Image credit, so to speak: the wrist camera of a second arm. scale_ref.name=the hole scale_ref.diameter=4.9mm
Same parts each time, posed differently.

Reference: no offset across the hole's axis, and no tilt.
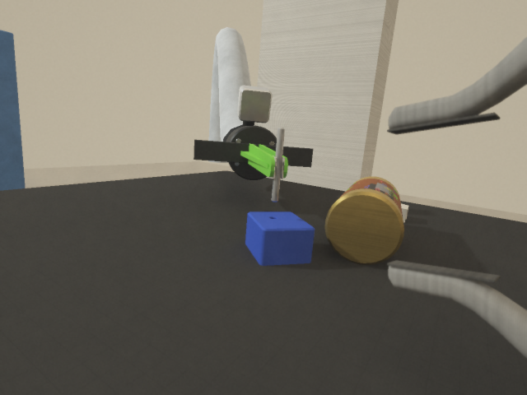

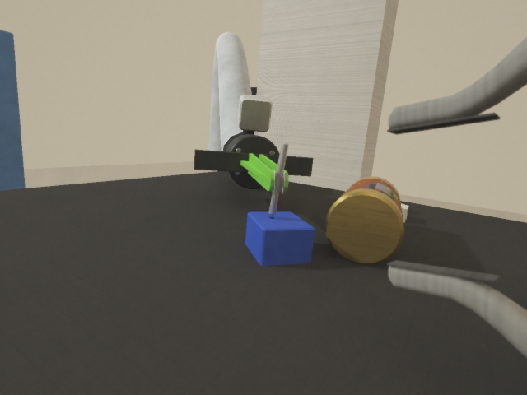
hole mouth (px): (273, 217)
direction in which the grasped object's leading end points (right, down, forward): [-0.17, 0.96, 0.23]
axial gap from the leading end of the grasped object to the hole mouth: 2 mm

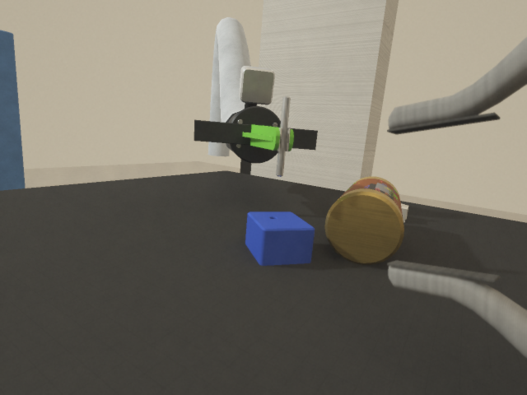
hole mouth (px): (273, 217)
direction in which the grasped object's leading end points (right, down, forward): [-0.08, 0.98, 0.21]
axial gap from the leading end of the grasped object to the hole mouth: 30 mm

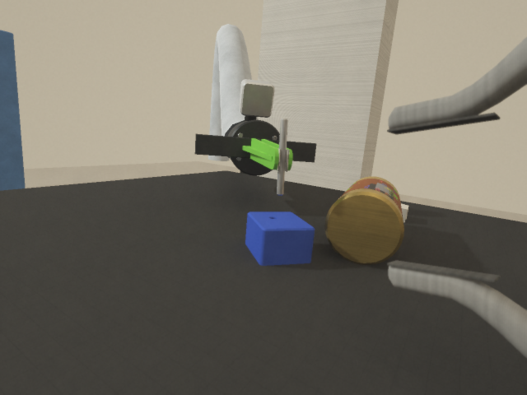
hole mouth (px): (273, 217)
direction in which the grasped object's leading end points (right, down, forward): [-0.05, 0.98, 0.20]
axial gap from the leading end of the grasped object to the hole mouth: 17 mm
